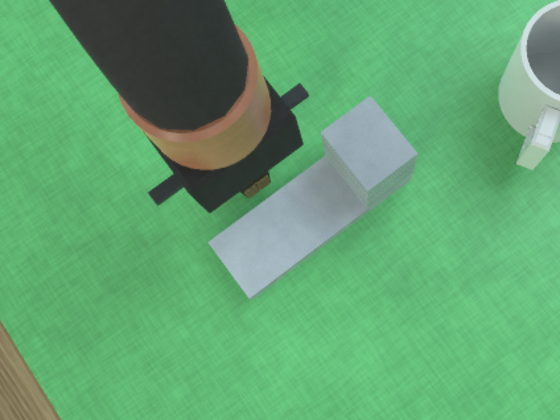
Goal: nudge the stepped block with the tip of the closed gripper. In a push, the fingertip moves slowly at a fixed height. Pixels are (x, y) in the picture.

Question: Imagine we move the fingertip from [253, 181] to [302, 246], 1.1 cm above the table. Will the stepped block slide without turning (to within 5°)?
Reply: No.
